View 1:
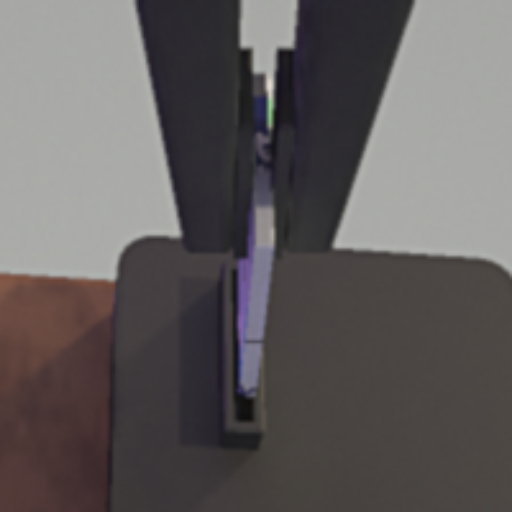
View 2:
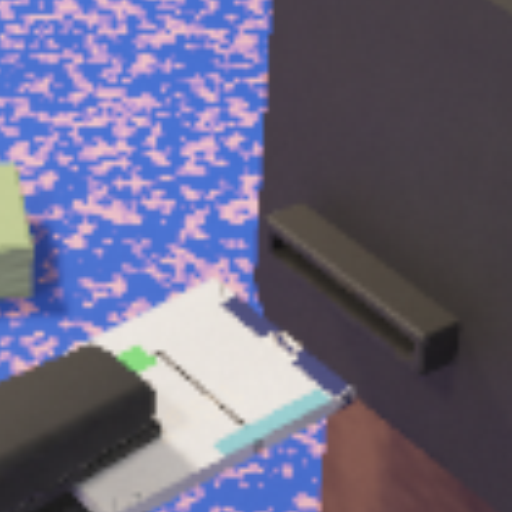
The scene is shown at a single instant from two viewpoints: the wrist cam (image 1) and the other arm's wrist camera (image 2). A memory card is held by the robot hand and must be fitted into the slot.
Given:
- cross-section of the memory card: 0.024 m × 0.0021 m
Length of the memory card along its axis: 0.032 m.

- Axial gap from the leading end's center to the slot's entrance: 9.4 mm
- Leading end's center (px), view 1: (246, 316)
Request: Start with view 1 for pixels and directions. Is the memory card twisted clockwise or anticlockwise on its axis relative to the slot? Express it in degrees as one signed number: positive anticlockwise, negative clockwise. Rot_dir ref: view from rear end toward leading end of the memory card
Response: 0
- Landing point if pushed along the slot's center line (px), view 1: (236, 354)
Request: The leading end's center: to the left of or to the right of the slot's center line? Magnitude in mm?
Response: Left, 0.5 mm
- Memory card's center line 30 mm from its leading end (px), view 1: (261, 167)
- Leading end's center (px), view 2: (283, 338)
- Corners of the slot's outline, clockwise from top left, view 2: (271, 231), (414, 341), (412, 362), (269, 252)
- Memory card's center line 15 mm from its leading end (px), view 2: (174, 394)
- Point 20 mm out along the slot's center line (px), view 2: (196, 355)
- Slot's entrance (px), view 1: (243, 343)
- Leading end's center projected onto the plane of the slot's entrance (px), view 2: (349, 310)
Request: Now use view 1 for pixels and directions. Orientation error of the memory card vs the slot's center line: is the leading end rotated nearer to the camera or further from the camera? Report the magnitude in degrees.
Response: Further, 1°
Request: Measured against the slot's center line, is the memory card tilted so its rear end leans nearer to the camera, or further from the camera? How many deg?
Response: Nearer, 1°
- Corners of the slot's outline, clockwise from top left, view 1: (231, 268), (252, 269), (255, 422), (233, 421)
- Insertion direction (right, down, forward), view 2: [0.82, -0.28, 0.50]
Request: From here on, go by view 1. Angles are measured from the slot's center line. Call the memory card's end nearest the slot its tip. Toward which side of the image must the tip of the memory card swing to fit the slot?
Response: Left
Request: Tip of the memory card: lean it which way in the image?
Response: Left
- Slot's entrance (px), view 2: (340, 295)
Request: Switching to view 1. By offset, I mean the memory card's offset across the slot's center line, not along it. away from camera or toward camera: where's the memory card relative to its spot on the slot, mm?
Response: toward camera, 2.0 mm
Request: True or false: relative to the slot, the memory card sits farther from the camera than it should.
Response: False
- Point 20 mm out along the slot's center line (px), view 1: (265, 258)
